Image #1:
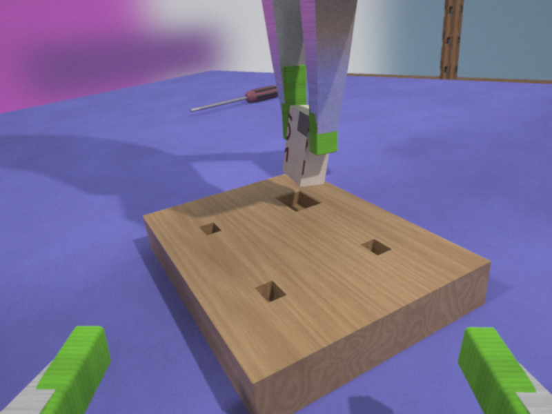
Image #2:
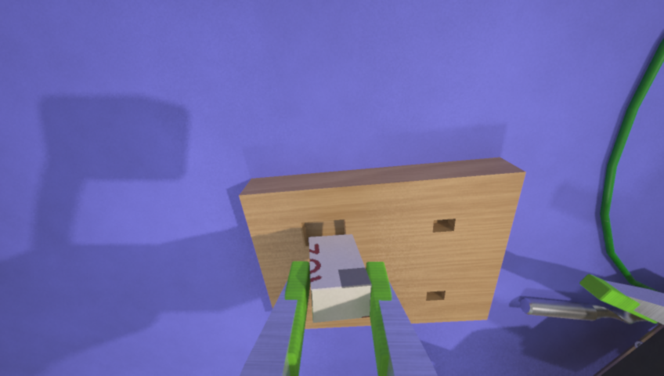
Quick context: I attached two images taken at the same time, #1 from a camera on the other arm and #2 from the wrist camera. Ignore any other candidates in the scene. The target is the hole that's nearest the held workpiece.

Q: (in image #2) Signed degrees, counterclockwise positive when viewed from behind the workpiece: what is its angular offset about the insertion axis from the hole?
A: -5

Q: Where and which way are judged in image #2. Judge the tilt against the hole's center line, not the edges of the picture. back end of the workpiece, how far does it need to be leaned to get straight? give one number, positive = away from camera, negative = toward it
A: +9°

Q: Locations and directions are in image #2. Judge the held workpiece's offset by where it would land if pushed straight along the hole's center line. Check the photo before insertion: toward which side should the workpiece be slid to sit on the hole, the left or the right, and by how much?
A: The left, 3.4 mm

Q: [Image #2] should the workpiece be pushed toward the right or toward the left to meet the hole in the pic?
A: toward the left

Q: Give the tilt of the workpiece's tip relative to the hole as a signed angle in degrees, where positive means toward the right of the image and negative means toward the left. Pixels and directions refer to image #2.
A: -6°

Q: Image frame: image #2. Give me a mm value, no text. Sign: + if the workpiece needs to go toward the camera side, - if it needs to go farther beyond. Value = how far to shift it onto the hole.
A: -2.0

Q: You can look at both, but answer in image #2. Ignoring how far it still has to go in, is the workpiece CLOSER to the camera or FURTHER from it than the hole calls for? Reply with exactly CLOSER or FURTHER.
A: CLOSER

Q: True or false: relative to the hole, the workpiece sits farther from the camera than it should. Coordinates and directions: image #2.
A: False
